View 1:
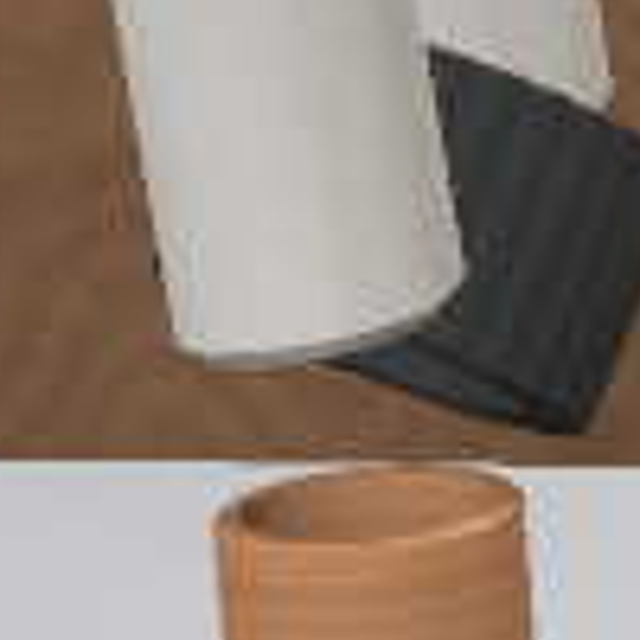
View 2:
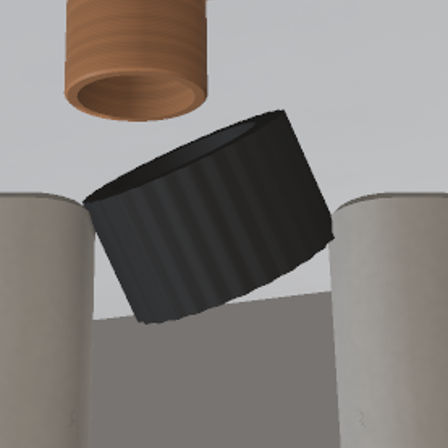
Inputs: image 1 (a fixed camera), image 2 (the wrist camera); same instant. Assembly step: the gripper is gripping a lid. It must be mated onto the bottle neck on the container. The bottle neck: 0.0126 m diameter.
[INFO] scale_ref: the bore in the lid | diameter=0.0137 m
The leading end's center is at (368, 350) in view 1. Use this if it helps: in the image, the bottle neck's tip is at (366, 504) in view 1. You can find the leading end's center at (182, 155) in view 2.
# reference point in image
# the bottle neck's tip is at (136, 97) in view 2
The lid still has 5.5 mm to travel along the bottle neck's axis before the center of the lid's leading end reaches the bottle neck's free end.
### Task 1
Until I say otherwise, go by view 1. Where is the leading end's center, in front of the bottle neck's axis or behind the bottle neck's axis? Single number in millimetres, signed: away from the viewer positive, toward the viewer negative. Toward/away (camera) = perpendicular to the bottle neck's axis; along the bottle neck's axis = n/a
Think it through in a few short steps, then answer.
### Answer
View 1: leading end at (368, 350), bottle neck at (366, 504)
View 2: leading end at (182, 155), bottle neck at (136, 97)
Let g be the gap along the axis, d the offset away from view 1's camera, and s the offset to the right in view 1
s ≈ 0.6 mm
In view 1 it looks 6.3 mm out along the axis: 0.97 g + 0.25 d = 6.3
In view 2 it looks 4.1 mm across the axis (right is positive): 0.97 d + 0.24 s = 4.1
Solving: g = 5.4 mm, d = 4.1 mm
Answer: +4.1
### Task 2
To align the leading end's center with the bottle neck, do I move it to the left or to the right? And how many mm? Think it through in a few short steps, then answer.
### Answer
Leading end at (368, 350), bottle neck at (366, 504)
Gap along the axis ≈ 5.5 mm
Pushed straight on, it lands at (379, 478)
Its miss has a component of 14.7 px to the right
Scale that way ≈ 24.66 px/mm
Offset = 14.7 / 24.66 = 0.6 mm
Answer: left, 0.6 mm
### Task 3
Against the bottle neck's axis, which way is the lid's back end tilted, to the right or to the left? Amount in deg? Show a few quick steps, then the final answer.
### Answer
Leading end at (368, 350)
10 mm back along its center line: (460, 126)
If it were straight, that would be at (347, 113)
The difference has a component of 112.6 px to the right
At about 24.83 px/mm, that's 112.6 / 24.83 = 4.5 mm
Its back end leans asin(4.5 / 10) = 27° that way, so its leading end points to the left
Answer: right, 27 degrees
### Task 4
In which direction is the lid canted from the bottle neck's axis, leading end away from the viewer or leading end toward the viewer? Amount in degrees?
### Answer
toward, 21 degrees
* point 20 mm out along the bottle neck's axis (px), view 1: (324, 24)
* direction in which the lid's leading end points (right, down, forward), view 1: [-0.38, 0.93, 0.03]
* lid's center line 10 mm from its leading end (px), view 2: (230, 260)
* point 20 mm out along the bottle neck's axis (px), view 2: (134, 324)
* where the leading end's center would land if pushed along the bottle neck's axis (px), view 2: (182, 96)
